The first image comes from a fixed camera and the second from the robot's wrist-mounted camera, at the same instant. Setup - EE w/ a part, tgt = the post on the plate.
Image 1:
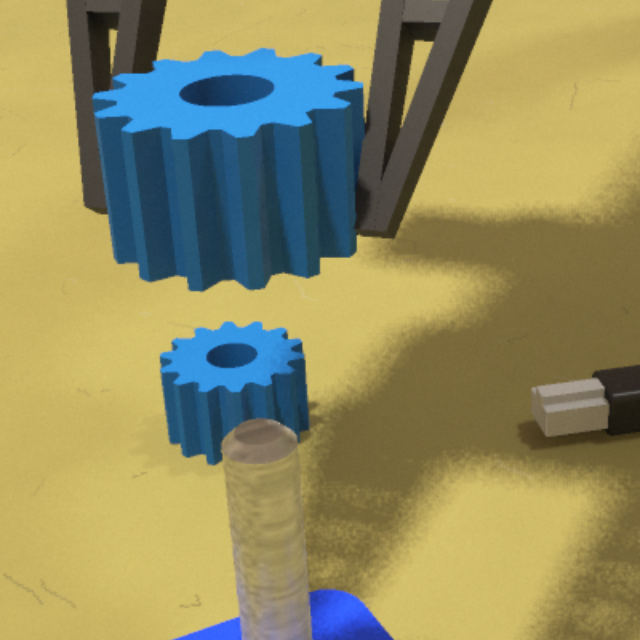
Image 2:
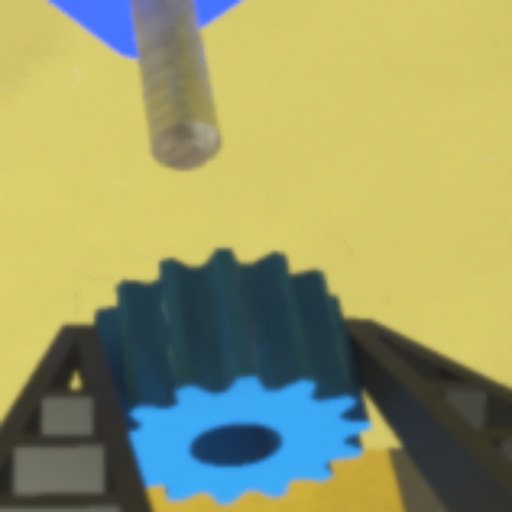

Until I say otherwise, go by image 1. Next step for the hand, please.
It's lined up and straight, so push it straight on.
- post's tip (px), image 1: (258, 431)
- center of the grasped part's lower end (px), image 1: (239, 233)
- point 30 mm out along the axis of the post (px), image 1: (241, 244)
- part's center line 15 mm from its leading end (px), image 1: (230, 127)
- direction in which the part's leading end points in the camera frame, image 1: [0.07, 0.85, 0.52]
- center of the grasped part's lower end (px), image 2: (214, 321)
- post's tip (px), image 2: (187, 155)
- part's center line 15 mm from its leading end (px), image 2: (229, 413)
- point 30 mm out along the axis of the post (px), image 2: (213, 310)
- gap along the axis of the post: 31.6 mm
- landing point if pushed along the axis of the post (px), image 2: (186, 156)
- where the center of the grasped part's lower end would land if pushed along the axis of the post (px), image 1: (257, 432)
